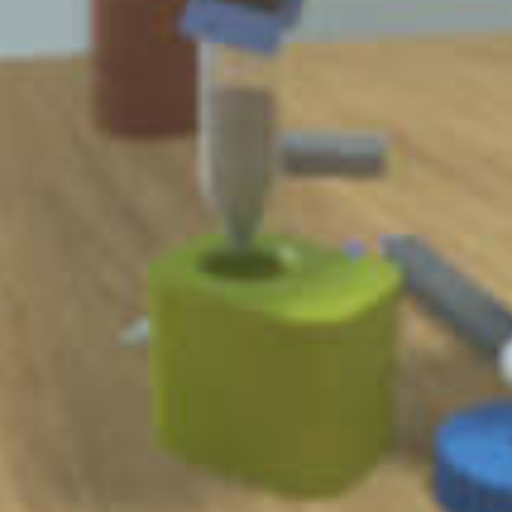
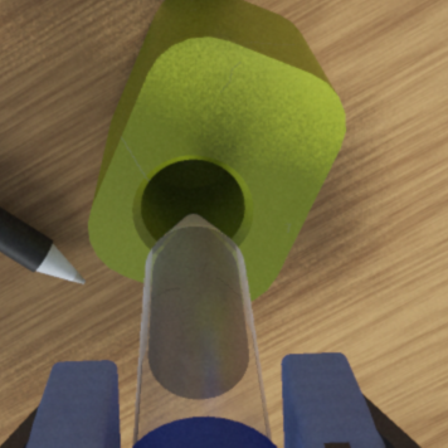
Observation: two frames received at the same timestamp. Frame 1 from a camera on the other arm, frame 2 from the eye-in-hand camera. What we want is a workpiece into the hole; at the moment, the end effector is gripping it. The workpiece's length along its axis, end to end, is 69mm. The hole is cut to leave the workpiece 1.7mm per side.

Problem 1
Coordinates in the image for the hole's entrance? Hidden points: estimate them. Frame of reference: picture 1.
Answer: (246, 260)

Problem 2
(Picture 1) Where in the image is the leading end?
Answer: (240, 250)

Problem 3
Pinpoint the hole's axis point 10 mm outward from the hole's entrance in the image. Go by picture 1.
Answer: (246, 221)

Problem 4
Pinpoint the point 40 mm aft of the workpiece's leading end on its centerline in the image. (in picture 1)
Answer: (241, 86)

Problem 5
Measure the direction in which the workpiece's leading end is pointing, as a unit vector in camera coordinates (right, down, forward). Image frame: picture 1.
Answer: [-0.05, 0.97, 0.22]

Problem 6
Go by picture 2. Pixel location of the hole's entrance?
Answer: (193, 211)

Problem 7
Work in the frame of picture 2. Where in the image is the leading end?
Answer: (193, 224)

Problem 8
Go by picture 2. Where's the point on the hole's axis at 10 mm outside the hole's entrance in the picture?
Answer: (194, 237)

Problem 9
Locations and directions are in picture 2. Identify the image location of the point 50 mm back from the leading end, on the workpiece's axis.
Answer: (201, 415)

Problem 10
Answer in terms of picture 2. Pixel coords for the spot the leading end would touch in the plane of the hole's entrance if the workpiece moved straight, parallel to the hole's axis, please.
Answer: (193, 218)

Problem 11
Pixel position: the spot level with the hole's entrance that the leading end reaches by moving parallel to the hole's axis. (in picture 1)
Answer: (240, 260)

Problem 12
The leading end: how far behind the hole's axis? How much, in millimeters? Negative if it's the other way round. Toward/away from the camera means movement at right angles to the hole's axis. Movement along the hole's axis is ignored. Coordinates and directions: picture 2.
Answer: 1.5

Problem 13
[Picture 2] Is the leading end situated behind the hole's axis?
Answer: yes
